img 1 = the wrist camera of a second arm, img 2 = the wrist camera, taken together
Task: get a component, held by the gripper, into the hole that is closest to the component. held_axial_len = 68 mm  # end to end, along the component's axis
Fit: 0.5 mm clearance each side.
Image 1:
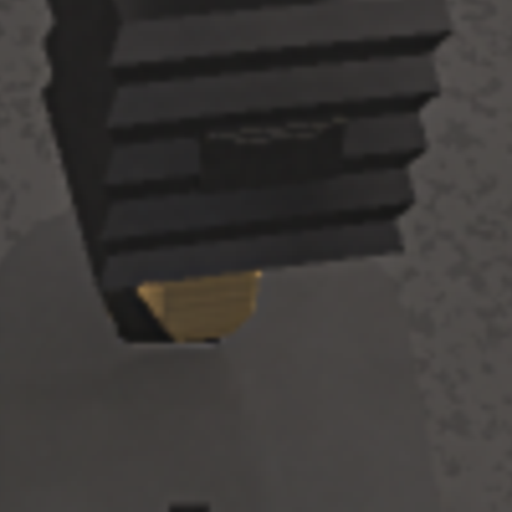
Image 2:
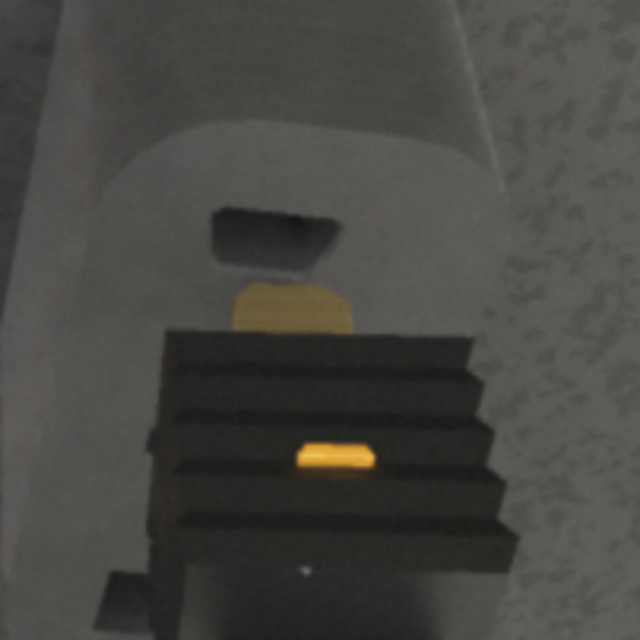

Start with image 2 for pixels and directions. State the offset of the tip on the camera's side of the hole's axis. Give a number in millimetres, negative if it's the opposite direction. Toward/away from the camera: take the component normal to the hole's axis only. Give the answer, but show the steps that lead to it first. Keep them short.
Image 2: tip at (284, 300), hole at (270, 244)
Image 1: tip at (200, 324), hole at (169, 311)
Let g be the gap along the axis, d the offset away from image 2's camera, and s the offset to the right in image 2
s ≈ 0.5 mm
In image 2 it looks 4.4 mm out along the axis: 0.64 g + 0.76 d = 4.4
In image 1 it looks -0.5 mm out along the axis: 0.61 g - 0.64 d + 0.46 s = -0.5
Solving: g = 2.6 mm, d = 3.6 mm
So: -3.6
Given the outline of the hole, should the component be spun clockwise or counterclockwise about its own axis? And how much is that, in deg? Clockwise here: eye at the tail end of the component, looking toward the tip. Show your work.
Across its tip, its midline runs from (247, 299) to (321, 300)
Matched to the hole, that would run from (248, 294) to (320, 305)
So it's rolled about 8° counterclockwise
So: Clockwise, 8°
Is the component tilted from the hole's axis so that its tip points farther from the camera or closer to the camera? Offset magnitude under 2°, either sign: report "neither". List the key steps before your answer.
If it were straight, the component would be seen about 42° from end-on
It's seen about 37° from end-on
Its tail end leans 42 - 37 = 5° closer to the camera, so its tip points farther from the camera
So: Farther
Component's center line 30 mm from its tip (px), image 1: (233, 27)
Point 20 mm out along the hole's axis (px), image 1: (202, 142)
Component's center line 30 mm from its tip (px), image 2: (314, 566)
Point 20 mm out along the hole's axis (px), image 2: (296, 425)
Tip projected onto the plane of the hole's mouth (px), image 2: (281, 278)
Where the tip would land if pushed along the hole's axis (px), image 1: (195, 344)
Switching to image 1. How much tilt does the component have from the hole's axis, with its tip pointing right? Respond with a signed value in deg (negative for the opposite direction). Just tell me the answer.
+4
